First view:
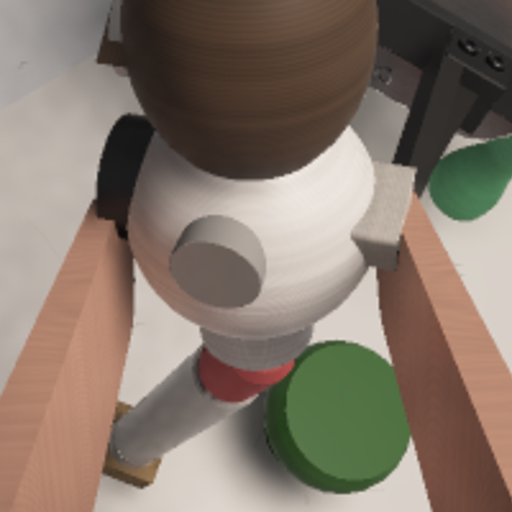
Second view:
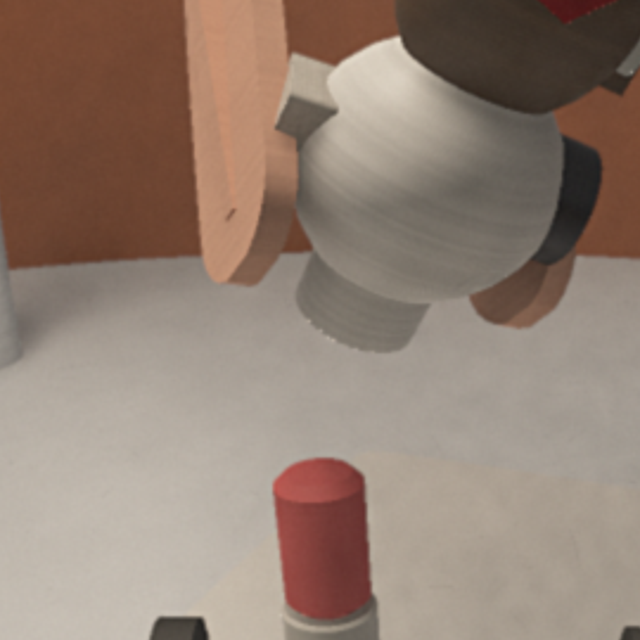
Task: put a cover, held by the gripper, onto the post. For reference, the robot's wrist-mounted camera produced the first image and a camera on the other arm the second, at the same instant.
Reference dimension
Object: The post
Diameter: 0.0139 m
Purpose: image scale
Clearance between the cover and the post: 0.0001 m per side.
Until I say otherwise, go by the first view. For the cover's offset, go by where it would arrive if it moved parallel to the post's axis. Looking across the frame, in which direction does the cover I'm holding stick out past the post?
To the left.
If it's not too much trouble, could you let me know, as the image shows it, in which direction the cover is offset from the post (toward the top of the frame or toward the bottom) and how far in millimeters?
Toward the bottom of the frame, 2.5 mm
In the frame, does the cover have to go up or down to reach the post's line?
It has to go up in the frame.
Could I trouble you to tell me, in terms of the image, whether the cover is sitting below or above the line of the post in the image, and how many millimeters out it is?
Below, 2.5 mm
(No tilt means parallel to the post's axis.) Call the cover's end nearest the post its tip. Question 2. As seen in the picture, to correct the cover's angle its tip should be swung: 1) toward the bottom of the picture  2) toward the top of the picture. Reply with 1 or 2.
2
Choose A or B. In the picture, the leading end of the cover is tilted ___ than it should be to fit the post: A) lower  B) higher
A
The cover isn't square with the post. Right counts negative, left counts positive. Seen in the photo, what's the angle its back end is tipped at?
16.4°
